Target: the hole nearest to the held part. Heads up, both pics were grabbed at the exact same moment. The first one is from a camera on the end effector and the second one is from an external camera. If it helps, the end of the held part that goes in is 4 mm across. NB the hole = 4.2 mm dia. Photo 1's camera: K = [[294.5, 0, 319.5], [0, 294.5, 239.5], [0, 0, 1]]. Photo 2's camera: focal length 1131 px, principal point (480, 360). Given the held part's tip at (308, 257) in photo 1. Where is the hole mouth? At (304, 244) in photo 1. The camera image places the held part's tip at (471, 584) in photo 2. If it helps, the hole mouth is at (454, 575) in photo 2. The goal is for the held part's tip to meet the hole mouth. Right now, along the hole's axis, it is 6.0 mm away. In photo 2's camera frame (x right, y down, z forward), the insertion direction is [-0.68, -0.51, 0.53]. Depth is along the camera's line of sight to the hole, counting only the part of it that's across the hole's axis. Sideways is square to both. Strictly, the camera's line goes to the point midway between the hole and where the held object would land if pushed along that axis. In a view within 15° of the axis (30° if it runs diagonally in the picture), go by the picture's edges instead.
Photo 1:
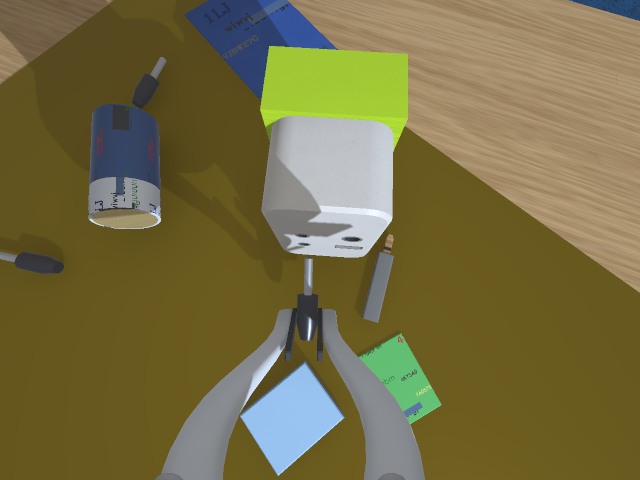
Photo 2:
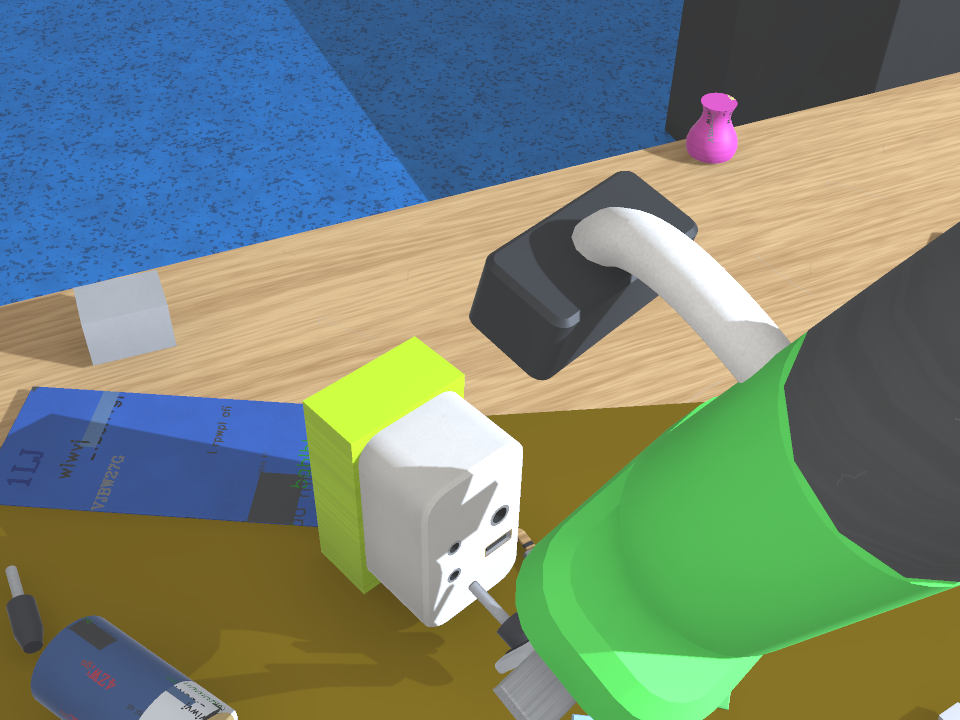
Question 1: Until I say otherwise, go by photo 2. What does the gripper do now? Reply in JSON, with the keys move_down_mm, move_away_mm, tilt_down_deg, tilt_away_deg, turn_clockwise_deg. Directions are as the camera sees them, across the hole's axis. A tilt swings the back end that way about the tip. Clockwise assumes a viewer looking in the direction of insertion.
{"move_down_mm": 1.8, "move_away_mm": -2.3, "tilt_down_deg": -5, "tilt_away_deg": -15, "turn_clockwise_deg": 0}
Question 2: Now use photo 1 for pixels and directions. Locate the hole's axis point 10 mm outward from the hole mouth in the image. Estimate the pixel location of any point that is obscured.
(302, 265)
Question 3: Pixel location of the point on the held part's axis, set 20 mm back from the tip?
(307, 299)
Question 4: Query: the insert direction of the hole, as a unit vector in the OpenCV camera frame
[0.07, -0.97, 0.25]
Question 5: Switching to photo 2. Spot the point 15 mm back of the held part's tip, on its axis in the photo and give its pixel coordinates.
(501, 615)
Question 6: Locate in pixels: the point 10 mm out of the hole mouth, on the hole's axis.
(473, 593)
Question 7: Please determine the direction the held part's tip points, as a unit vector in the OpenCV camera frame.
[-0.68, -0.66, 0.31]
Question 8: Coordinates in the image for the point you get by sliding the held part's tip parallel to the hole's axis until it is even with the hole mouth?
(459, 573)
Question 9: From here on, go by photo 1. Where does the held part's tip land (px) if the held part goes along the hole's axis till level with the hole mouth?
(309, 245)
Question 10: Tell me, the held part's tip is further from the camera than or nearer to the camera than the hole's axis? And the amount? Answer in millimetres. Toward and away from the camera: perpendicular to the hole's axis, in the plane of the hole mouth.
further, 1.1 mm
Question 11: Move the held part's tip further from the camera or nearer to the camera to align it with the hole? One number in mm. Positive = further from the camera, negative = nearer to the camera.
-1.1
